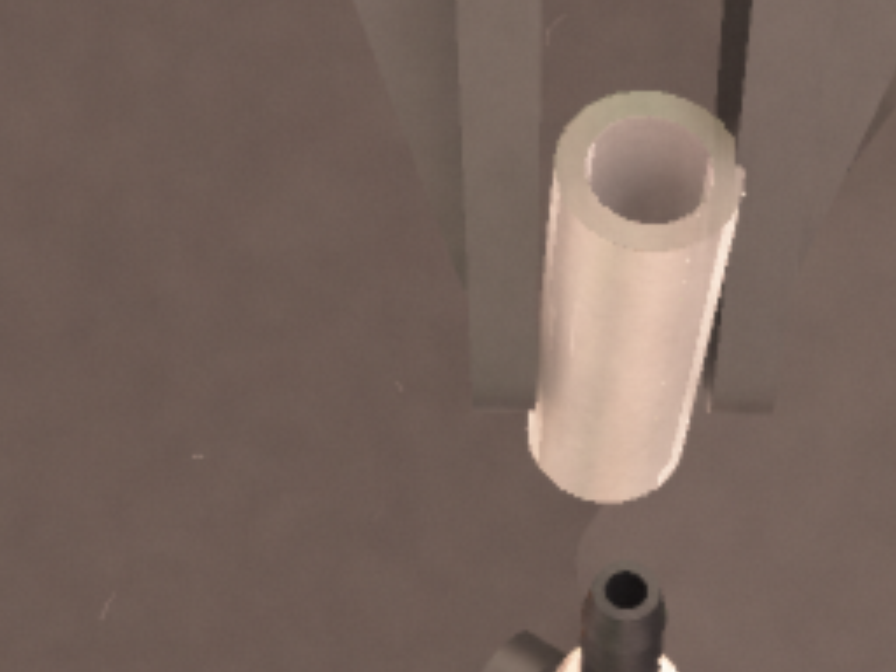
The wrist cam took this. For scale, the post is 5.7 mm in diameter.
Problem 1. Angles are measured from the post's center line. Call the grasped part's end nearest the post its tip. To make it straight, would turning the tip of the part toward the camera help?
Yes
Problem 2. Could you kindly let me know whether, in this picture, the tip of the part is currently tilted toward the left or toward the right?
The tip is tilted toward the left.
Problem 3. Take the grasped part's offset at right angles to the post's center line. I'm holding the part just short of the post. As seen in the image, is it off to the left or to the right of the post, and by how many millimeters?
To the left, 2.0 mm
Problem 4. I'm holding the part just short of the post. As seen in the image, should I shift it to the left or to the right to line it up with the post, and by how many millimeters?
To the right, 2.0 mm
